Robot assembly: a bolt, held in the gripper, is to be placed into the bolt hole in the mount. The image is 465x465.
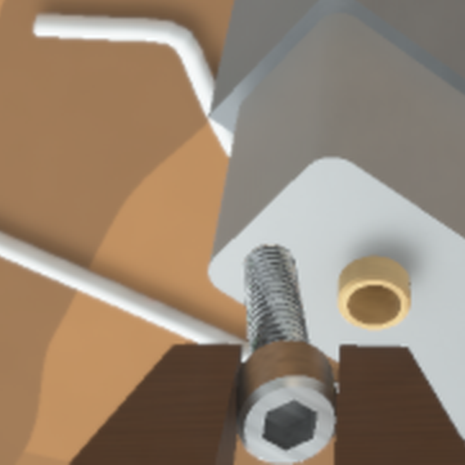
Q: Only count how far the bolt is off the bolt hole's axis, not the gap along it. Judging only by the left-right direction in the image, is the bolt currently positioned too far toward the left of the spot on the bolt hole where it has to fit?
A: Yes
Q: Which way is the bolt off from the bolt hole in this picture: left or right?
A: left
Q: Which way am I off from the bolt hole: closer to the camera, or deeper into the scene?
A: Closer to the camera.
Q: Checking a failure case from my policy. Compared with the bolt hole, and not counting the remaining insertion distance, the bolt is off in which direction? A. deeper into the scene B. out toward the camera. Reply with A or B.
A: B
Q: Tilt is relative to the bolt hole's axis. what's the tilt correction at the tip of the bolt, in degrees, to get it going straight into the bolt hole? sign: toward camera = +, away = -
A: +10°
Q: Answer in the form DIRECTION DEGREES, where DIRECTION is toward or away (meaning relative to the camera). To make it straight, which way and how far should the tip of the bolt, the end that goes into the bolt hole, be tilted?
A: toward 10
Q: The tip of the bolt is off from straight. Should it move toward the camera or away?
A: toward
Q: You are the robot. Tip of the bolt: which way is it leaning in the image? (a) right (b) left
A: b
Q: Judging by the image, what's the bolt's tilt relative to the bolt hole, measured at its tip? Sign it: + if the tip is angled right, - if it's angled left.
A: -10°
